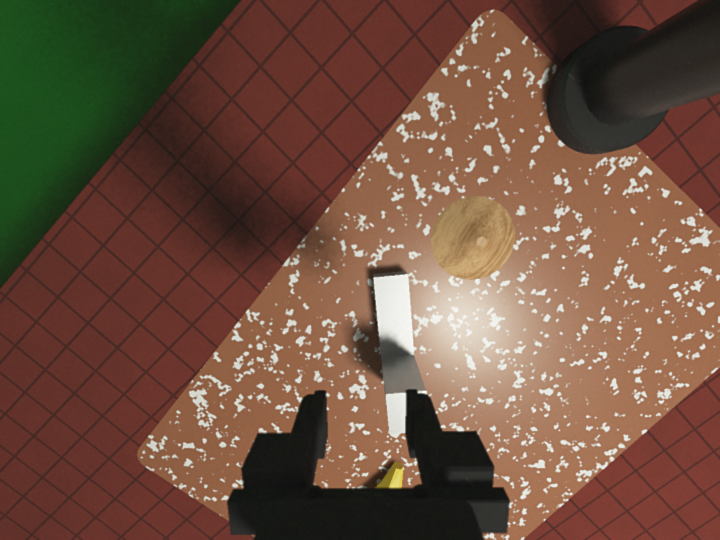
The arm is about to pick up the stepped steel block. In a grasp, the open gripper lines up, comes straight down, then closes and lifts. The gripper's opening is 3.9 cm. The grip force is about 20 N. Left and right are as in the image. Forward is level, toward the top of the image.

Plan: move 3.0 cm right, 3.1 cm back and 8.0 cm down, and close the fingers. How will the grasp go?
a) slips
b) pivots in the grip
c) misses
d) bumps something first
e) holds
e

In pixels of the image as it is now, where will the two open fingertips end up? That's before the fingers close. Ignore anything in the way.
[378, 382] and [429, 382]
